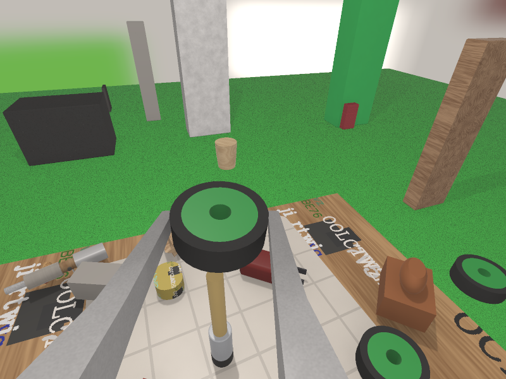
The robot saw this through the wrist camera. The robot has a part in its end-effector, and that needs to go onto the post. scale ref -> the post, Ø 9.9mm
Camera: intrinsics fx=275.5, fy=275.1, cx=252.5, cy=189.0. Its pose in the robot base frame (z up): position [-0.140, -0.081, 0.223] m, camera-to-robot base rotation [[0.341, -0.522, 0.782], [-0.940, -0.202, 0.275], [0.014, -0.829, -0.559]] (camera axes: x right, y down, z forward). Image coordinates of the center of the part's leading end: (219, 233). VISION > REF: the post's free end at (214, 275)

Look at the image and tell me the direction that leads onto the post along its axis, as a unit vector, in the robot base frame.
[0.00, 0.00, -1.00]
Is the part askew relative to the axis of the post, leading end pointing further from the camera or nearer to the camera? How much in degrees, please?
7° further
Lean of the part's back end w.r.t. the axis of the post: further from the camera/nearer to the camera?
nearer
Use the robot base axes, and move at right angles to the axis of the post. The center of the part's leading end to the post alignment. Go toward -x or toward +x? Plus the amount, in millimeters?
1.7 mm -x
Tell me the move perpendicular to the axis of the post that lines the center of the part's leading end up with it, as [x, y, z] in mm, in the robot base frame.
[-1.7, 4.3, 0.0]
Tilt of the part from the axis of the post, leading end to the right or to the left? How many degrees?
3° left
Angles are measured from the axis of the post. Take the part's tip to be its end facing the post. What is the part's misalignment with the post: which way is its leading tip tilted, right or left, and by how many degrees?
Left, 3 degrees
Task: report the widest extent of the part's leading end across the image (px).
92
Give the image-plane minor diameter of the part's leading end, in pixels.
71
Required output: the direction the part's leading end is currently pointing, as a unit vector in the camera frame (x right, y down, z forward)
[-0.09, 0.76, 0.64]
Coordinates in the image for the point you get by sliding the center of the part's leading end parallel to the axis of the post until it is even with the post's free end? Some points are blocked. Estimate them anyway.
(222, 274)
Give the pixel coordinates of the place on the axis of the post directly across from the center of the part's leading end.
(210, 234)
